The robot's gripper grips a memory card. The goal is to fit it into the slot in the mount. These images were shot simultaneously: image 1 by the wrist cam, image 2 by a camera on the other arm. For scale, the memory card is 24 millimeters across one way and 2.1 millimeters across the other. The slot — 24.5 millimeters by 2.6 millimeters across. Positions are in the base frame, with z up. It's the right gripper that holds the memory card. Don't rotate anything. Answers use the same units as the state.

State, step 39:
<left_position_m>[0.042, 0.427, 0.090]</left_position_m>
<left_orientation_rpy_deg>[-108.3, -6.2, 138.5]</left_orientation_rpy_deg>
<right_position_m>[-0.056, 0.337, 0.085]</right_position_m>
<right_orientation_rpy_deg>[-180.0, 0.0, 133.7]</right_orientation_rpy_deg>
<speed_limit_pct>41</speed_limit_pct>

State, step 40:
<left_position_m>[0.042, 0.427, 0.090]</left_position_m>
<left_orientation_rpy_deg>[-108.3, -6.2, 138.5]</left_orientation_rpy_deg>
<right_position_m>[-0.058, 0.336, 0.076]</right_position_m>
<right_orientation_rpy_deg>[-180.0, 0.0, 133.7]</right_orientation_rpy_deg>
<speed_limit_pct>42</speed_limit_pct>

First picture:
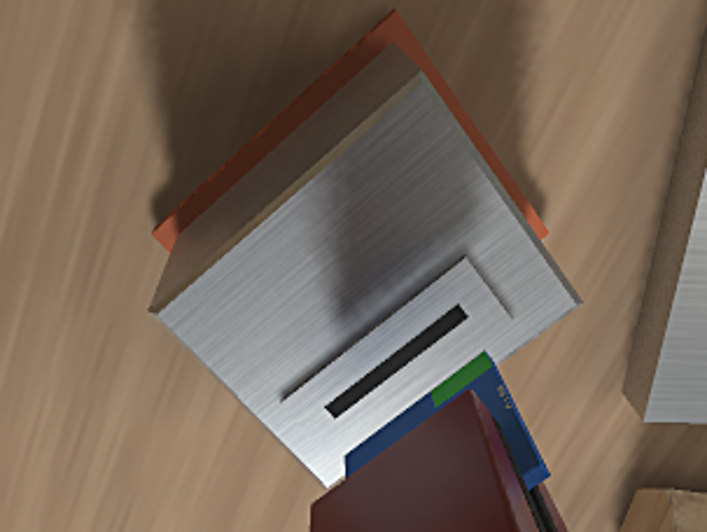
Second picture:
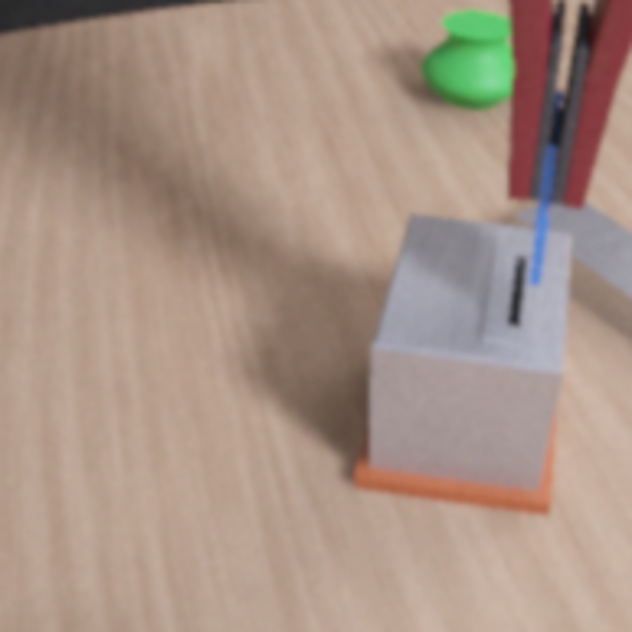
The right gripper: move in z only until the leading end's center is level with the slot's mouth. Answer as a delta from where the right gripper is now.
[0.000, 0.000, -0.011]
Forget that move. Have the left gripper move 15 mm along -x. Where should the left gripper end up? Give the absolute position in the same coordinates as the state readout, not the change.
[0.027, 0.427, 0.090]
